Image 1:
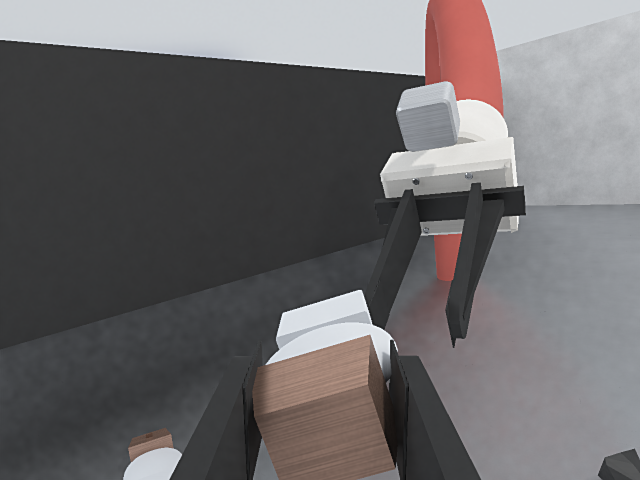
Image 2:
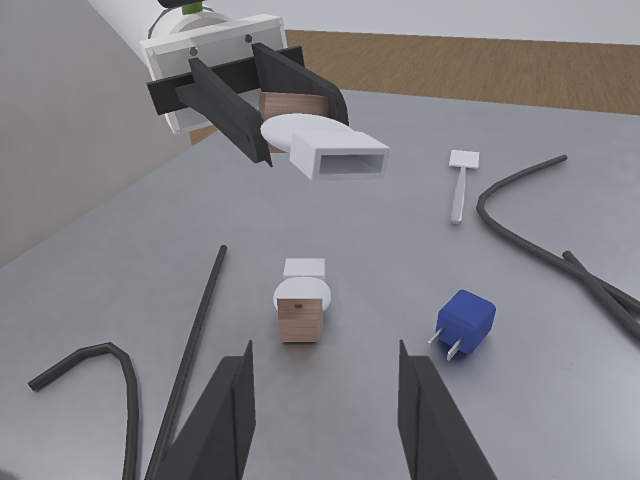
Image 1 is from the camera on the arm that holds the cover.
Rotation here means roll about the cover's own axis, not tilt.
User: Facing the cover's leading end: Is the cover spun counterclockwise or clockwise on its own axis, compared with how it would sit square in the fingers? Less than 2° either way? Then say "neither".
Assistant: Clockwise

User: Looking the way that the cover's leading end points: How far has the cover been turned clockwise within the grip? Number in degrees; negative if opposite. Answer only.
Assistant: -17

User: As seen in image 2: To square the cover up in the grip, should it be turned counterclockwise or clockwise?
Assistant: Counterclockwise
